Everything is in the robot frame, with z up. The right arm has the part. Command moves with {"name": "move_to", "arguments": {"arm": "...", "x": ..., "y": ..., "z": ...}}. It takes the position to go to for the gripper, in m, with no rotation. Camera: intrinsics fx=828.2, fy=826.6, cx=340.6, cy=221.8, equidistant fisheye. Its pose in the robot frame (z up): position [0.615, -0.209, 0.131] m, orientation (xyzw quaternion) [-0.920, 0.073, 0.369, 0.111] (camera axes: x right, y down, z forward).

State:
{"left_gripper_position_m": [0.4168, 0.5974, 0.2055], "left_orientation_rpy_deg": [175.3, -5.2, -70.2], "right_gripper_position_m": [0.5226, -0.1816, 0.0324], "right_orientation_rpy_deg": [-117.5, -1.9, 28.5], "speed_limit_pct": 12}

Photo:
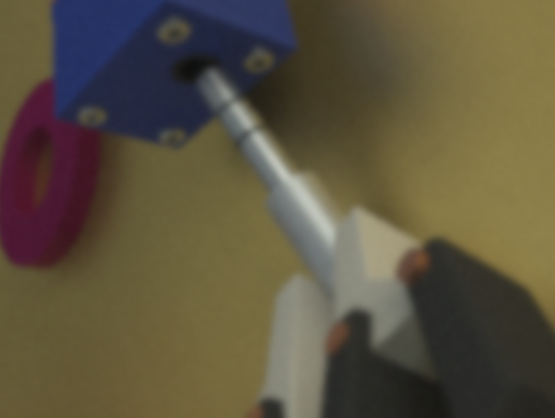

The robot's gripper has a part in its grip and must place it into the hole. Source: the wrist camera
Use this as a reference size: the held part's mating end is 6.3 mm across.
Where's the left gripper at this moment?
[0.4168, 0.5974, 0.2055]
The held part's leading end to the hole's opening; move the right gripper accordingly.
{"name": "move_to", "arguments": {"arm": "right", "x": 0.5205, "y": -0.1795, "z": 0.0339}}
